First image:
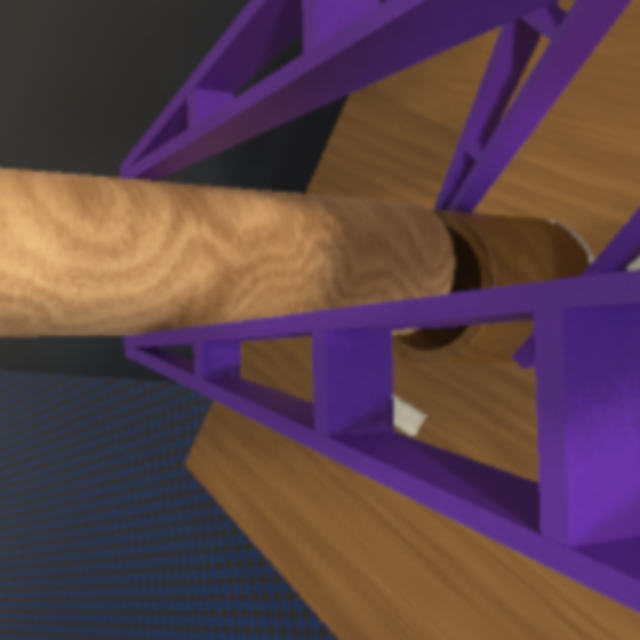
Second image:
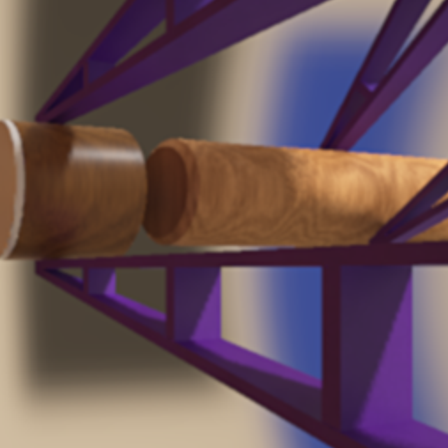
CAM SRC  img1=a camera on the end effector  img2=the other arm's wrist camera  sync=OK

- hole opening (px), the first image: (426, 287)
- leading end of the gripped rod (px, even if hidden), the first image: (405, 269)
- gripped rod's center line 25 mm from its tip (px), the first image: (316, 266)
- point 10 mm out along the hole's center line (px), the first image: (394, 287)
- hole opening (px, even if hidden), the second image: (112, 195)
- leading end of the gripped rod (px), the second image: (160, 192)
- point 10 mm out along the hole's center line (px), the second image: (143, 197)
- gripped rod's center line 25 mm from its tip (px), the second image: (236, 196)
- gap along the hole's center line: 11 mm
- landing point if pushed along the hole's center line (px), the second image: (122, 190)
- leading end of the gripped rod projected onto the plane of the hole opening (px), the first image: (443, 271)
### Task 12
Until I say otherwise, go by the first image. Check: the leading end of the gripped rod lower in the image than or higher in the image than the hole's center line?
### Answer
higher
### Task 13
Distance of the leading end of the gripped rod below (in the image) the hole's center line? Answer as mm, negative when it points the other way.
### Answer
-4
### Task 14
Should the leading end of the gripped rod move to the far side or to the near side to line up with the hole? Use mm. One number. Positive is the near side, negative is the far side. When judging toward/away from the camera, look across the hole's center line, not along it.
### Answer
-4
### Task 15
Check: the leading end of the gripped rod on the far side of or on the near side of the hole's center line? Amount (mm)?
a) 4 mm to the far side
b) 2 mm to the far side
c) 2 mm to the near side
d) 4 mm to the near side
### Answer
d
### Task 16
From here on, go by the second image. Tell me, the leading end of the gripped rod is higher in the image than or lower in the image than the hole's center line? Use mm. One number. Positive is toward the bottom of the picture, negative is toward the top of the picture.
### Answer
-2
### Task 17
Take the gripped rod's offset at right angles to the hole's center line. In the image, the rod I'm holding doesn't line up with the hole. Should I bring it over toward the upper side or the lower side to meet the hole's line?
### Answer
lower
